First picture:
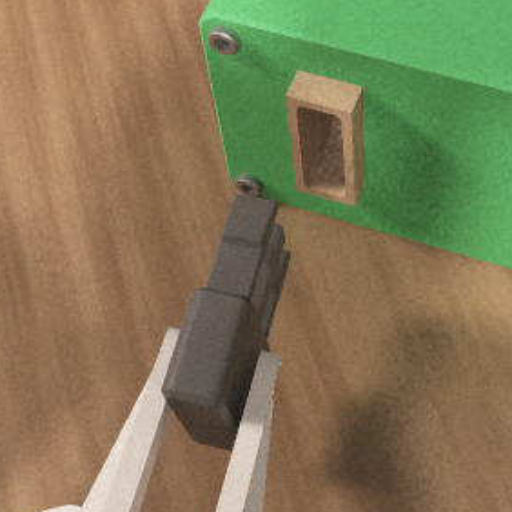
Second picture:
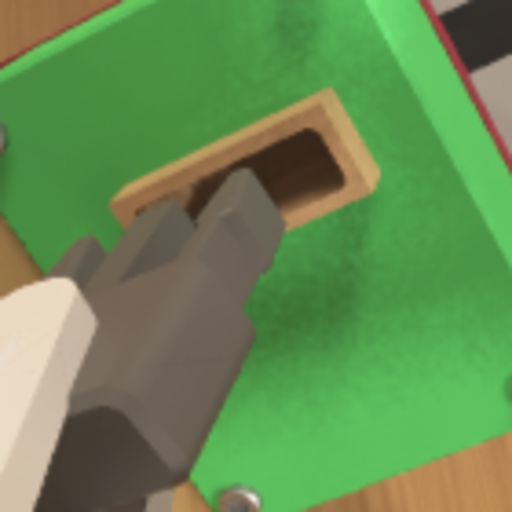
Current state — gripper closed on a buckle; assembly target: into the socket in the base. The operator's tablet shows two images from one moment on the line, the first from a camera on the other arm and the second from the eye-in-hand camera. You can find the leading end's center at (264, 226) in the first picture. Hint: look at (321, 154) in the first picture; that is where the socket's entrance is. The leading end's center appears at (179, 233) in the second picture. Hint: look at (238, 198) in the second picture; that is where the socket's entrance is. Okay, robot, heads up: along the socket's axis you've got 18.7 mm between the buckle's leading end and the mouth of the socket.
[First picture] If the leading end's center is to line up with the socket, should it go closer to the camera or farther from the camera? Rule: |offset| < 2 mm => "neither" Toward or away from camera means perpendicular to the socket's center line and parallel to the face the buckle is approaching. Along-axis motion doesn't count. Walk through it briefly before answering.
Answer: The first picture: leading end at (264, 226), socket at (321, 154)
The second picture: leading end at (179, 233), socket at (238, 198)
Let g be the gap along the axis, d the offset away from the first picture's camera, and s the offset to the right in the first picture
s ≈ -4.2 mm
In the first picture it looks 15.9 mm out along the axis: 0.85 g + 0.53 d + 0.01 s = 15.9
In the second picture it looks -3.0 mm across the axis (right is positive): -0.69 d + 0.72 s = -3.0
Solving: g = 18.8 mm, d = 0.0 mm
=> neither

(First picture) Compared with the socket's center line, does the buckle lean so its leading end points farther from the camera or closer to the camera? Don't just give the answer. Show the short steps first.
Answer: Leading end at (264, 226)
30 mm back along its center line: (216, 386)
If it were straight, that would be at (196, 374)
The difference has a component of 4.9 px farther from the camera
At about 2.04 px/mm, that's 4.9 / 2.04 = 2.4 mm
Its rear end leans asin(2.4 / 30) = 5° that way, so its leading end points closer to the camera
=> closer

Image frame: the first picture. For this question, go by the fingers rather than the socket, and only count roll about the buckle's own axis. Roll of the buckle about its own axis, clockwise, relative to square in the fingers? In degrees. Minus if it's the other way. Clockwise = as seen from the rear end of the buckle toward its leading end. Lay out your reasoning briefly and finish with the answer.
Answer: Across its leading end, its midline runs from (243, 222) to (285, 230)
Square in the fingers, that would run from (243, 220) to (285, 231)
So it's rolled about 10° counterclockwise
=> -10

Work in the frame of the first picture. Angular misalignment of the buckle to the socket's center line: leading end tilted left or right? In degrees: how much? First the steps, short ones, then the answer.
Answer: Leading end at (264, 226)
30 mm back along its center line: (216, 386)
If it were straight, that would be at (196, 374)
The difference has a component of 23.1 px right
At about 6.06 px/mm, that's 23.1 / 6.06 = 3.8 mm
Its rear end leans asin(3.8 / 30) = 7° that way, so its leading end points left
=> 7° left

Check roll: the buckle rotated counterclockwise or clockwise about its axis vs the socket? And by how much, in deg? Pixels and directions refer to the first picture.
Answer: 0°
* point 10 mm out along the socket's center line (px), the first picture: (302, 196)
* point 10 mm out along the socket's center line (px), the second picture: (214, 233)
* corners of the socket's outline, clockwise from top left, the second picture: (129, 211), (314, 123), (351, 185), (167, 269)
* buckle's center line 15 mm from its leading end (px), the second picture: (122, 319)
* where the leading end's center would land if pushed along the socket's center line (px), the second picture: (229, 167)
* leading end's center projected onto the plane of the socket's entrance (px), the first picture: (301, 144)
